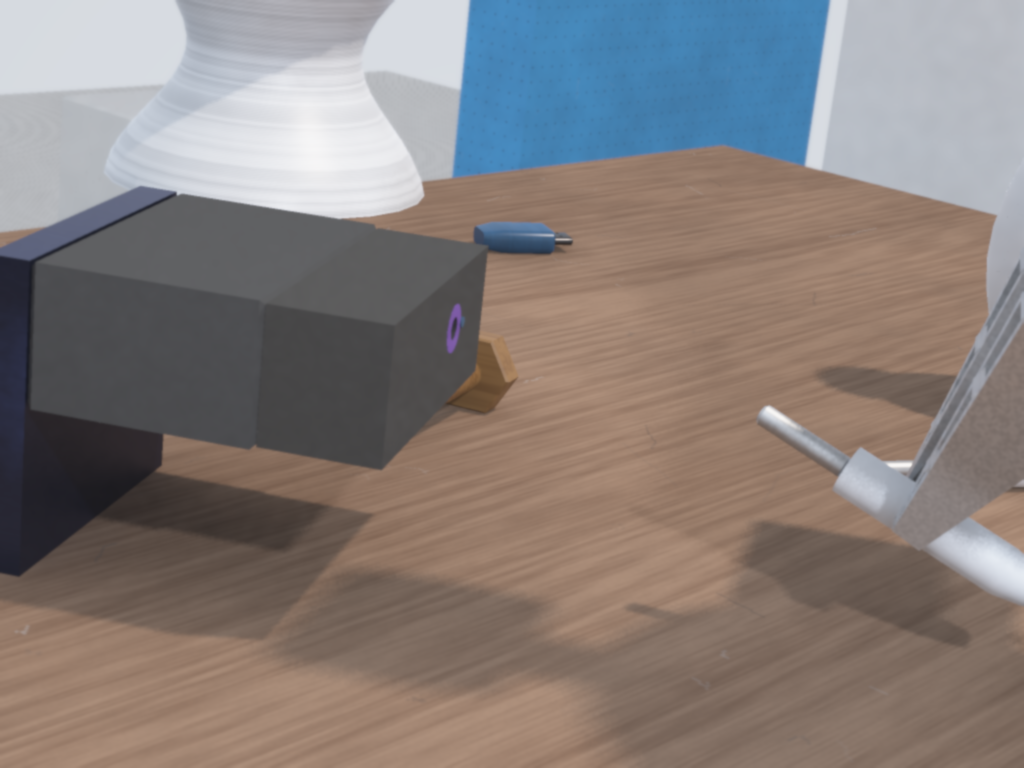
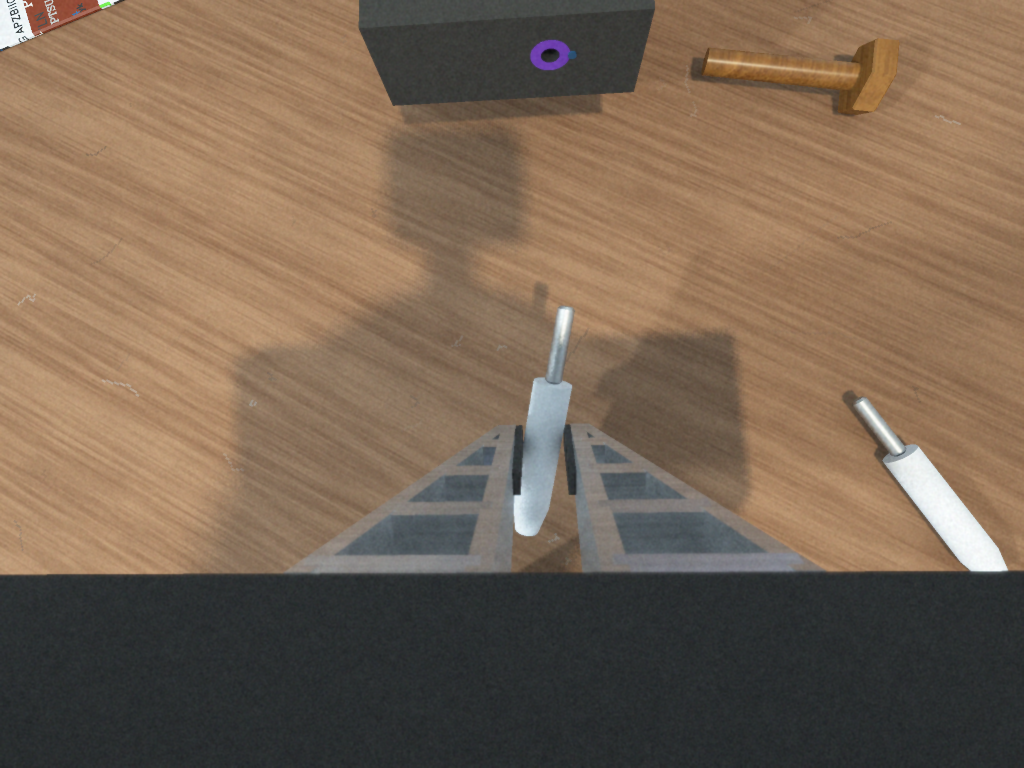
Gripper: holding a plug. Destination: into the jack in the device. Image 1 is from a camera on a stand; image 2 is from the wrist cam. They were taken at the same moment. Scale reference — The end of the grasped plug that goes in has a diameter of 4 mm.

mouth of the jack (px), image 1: (453,328)
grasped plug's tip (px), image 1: (760,413)
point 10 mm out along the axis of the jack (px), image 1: (507,337)
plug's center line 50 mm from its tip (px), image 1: (1005,572)
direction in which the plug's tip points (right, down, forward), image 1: [-0.80, -0.54, 0.25]
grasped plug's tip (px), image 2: (566,306)
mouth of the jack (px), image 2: (550,55)
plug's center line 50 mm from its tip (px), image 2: (531,505)
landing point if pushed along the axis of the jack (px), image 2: (559,75)
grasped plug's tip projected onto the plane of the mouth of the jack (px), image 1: (453,359)
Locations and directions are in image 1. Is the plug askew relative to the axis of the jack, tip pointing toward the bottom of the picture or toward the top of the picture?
up
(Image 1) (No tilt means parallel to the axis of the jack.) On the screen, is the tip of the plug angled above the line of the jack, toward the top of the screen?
Yes
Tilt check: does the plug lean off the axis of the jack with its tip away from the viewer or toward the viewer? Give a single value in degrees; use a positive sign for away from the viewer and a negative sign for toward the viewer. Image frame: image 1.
5
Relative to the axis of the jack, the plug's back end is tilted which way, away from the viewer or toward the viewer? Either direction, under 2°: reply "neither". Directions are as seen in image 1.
toward
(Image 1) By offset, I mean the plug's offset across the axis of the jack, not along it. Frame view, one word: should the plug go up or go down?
up
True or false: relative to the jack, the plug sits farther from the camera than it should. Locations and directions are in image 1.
True
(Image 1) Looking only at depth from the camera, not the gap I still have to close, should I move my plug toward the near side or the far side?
Toward the near side.
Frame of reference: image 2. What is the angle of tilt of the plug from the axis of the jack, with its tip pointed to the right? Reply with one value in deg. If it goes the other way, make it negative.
12
